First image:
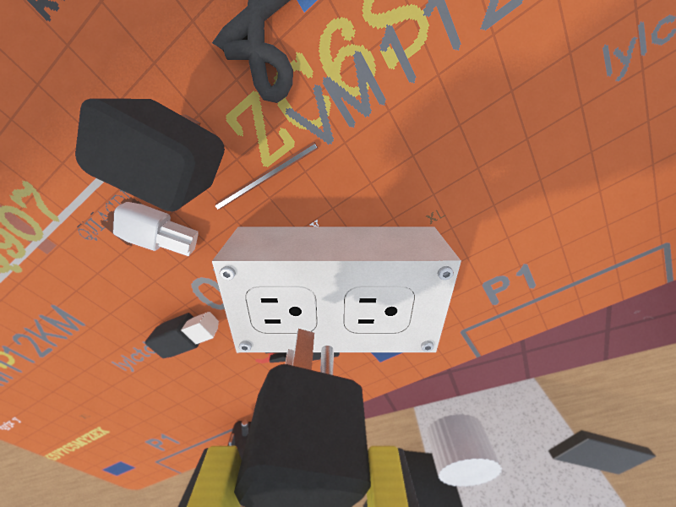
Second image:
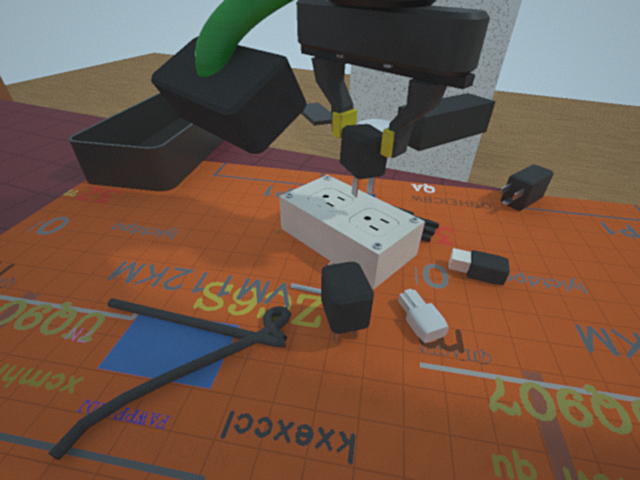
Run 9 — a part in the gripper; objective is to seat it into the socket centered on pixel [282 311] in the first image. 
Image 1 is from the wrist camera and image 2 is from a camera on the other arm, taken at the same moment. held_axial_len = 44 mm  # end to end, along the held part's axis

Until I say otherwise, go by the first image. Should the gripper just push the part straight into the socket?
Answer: No. Swing the part's back end 2° toward the viewer, pivoting on its tip. Turn it 22° anticlockwise, as seen from its back end. Shift the part 15 mm to the left and 4 mm away from the viewer. Then push it straight in.
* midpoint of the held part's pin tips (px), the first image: (313,344)
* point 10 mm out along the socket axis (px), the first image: (278,328)
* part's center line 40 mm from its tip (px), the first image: (302,479)
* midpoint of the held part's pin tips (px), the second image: (358,191)
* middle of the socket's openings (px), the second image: (373,221)
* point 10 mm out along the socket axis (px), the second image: (375,209)
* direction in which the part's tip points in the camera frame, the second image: [-0.05, 0.81, 0.58]
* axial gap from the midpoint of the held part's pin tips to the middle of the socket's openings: 19 mm
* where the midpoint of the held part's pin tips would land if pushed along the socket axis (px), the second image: (356,213)
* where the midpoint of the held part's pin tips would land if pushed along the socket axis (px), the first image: (316,309)
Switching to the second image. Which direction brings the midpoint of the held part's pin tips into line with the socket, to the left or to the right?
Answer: right
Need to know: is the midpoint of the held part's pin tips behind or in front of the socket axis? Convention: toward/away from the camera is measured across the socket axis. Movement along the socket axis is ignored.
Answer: behind
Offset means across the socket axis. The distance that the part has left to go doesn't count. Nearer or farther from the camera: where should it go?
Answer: nearer
